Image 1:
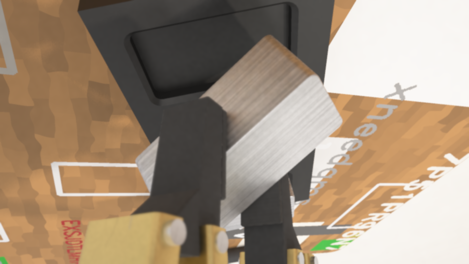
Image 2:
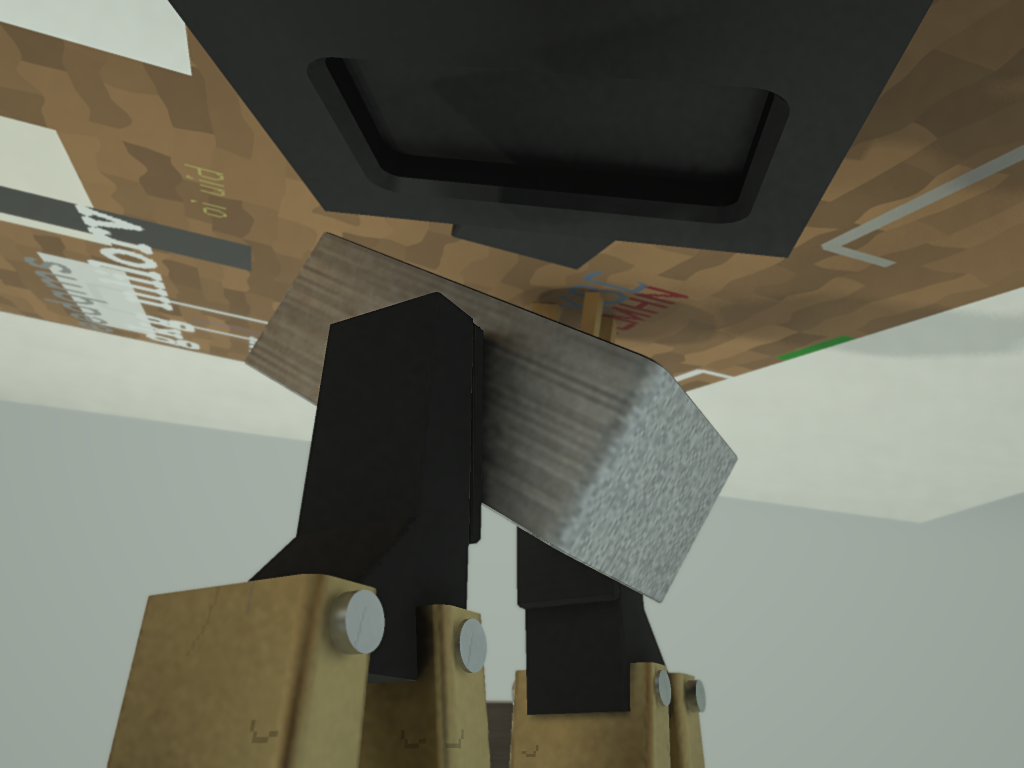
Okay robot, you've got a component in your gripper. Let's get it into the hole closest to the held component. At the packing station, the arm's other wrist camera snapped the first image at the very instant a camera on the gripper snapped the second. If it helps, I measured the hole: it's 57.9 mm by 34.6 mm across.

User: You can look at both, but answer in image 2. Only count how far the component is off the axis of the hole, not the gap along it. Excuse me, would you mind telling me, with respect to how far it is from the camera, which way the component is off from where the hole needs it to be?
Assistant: Too near the camera
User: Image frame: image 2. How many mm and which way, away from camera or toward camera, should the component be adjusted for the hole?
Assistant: 1.3 mm away from the camera.
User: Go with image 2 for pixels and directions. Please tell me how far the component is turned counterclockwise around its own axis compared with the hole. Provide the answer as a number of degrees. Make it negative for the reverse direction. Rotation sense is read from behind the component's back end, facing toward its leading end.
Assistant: 24
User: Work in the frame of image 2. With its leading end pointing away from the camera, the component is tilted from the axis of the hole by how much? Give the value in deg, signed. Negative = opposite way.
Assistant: -5
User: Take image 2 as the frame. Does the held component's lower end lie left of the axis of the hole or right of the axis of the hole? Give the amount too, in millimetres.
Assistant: right, 1.1 mm
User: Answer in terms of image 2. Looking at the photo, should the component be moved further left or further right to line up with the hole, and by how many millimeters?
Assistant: Further left, 1.1 mm
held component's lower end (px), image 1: [225, 120]
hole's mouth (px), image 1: [217, 59]
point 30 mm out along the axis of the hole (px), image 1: [229, 120]
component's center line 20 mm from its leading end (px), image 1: [257, 162]
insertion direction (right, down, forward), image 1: [-0.16, -0.79, 0.60]
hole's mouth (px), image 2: [546, 150]
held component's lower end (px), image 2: [523, 341]
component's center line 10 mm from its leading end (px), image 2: [487, 405]
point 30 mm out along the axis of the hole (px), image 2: [514, 350]
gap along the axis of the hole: 28.9 mm
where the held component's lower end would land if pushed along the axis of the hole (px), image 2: [554, 147]
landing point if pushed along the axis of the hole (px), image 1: [215, 62]
